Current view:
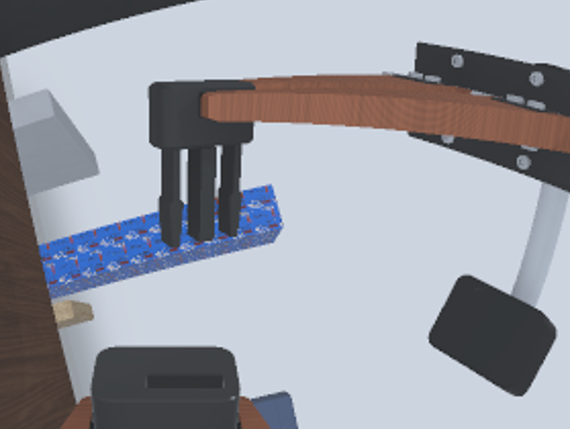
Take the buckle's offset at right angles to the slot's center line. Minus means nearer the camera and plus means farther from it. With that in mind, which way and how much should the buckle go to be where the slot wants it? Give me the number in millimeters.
-5.0 mm
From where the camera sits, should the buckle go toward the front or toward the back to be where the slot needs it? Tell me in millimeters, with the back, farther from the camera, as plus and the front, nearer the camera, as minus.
-5.0 mm
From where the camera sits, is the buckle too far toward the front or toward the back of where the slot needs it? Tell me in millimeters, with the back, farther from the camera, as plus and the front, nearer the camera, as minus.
+5.0 mm
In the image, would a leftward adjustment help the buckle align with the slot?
Yes
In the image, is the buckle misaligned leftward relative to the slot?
No
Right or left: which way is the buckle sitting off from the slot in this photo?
right
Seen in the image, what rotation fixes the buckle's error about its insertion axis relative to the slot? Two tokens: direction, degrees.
clockwise 29
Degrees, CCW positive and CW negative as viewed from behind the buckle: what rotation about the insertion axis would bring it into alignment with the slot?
-29°
